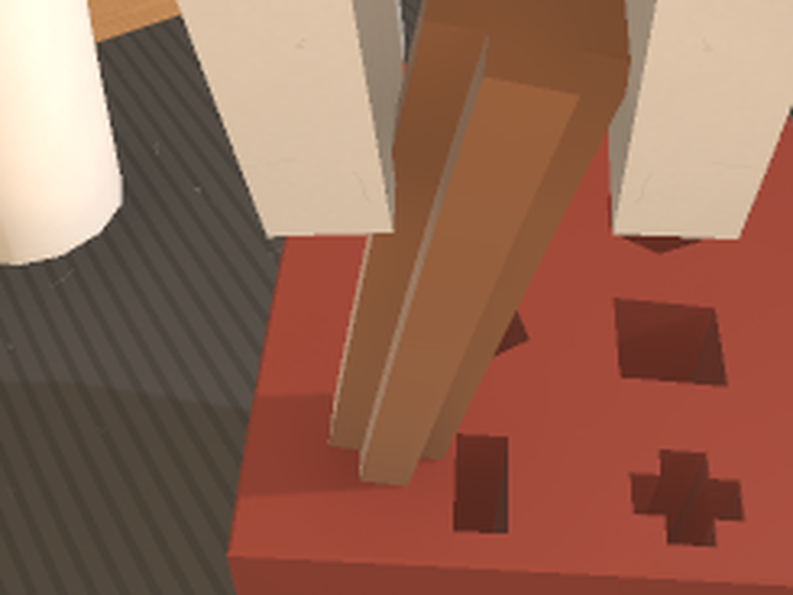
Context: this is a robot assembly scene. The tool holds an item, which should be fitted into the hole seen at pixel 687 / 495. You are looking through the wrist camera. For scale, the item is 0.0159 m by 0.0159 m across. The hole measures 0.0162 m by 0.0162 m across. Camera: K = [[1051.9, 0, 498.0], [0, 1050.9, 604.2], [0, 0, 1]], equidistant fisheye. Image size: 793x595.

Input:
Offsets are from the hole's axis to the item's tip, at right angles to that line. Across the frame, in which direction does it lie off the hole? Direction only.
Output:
left
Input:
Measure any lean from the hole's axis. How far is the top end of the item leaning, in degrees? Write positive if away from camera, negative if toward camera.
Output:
-12°
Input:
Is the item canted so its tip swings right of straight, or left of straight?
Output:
Left
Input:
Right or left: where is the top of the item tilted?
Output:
right
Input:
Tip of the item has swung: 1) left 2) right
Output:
1
